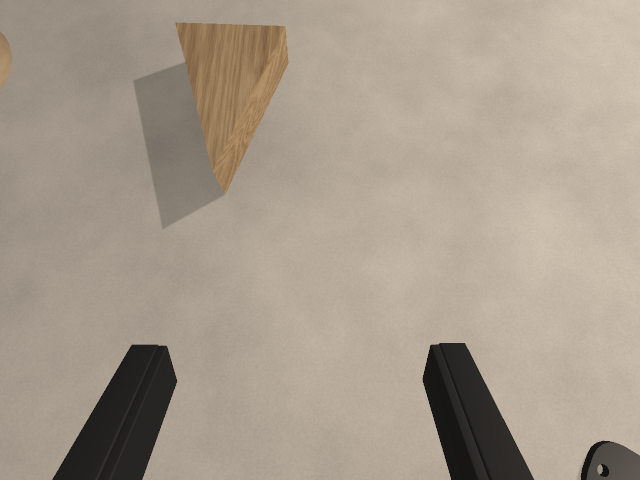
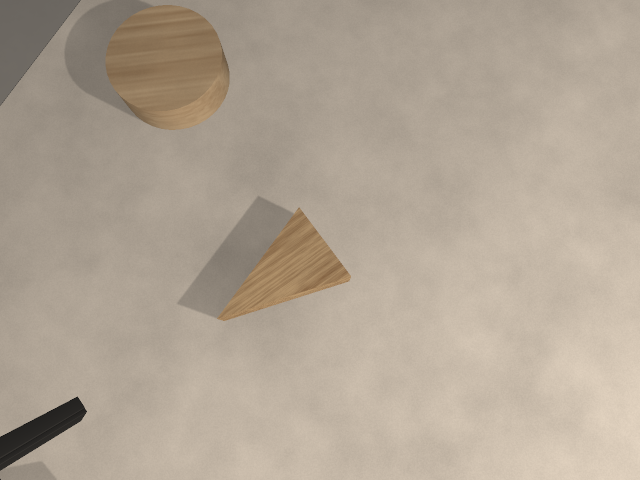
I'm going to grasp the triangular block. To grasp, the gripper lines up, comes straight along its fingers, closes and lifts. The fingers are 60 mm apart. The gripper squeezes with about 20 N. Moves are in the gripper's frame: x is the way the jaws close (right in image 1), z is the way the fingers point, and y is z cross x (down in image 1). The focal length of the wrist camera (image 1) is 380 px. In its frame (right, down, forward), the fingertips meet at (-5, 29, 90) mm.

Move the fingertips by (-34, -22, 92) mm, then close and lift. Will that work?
Yes.

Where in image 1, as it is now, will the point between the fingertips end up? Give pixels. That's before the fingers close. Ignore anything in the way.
(223, 145)

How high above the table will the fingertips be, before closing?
12 mm
